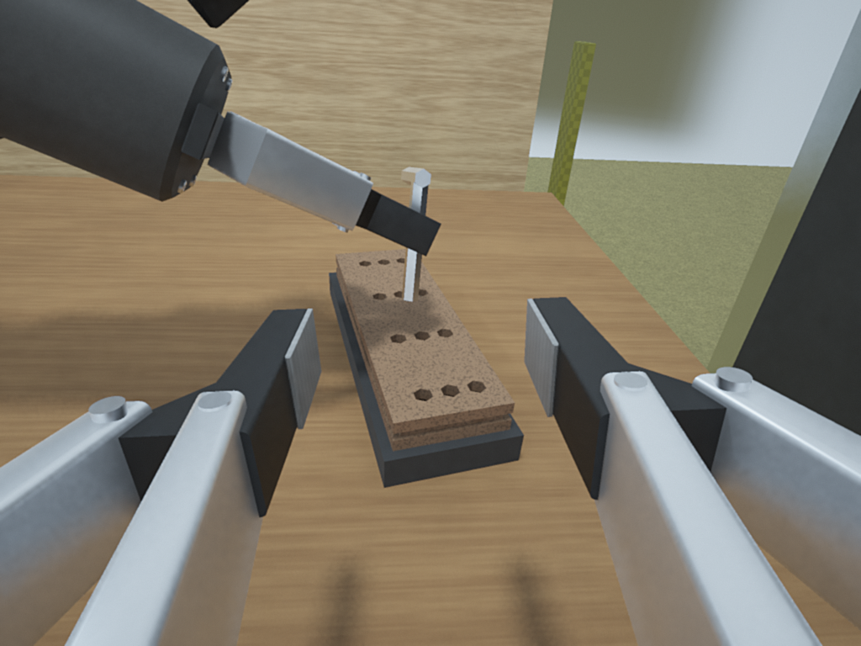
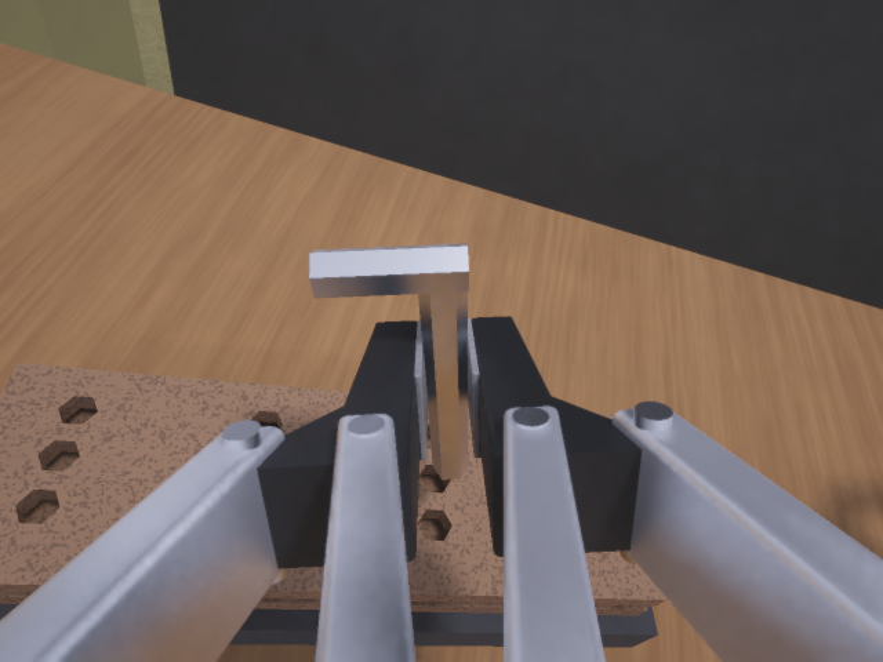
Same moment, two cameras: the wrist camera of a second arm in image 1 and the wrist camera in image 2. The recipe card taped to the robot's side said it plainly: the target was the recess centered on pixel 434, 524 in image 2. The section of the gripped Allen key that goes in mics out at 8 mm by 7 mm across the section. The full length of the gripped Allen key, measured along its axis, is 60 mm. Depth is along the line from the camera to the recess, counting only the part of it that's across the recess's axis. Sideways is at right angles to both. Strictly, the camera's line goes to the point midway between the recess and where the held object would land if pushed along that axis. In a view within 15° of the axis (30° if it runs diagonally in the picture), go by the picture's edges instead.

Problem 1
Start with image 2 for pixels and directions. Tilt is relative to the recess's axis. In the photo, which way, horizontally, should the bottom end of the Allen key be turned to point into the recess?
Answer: Left
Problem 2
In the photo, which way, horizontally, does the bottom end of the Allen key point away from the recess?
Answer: Right
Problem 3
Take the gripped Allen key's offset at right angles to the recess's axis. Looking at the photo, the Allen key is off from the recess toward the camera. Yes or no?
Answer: No
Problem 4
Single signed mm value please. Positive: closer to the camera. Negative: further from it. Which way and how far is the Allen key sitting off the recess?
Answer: -4.6
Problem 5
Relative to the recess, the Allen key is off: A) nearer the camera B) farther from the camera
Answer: B
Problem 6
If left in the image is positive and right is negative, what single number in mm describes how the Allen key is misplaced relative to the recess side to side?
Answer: +2.5 mm
